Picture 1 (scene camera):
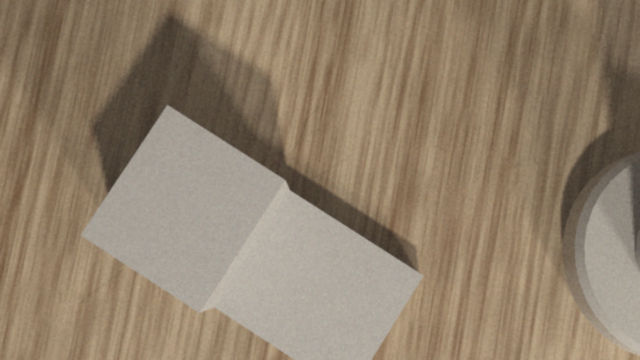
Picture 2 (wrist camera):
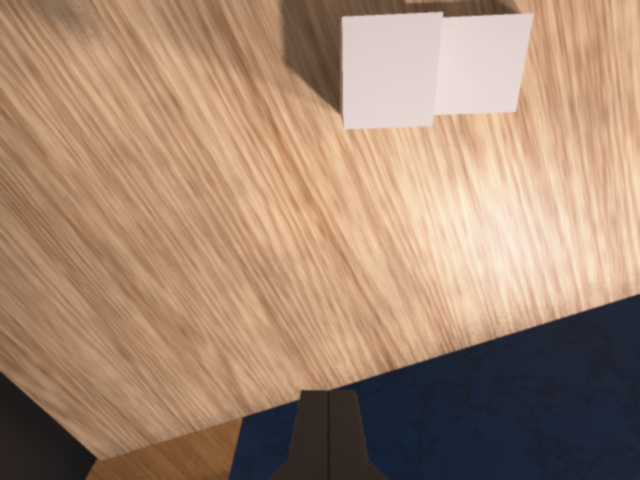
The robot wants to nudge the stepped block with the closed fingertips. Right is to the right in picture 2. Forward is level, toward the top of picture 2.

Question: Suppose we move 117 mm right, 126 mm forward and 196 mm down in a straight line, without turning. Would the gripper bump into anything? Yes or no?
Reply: Yes
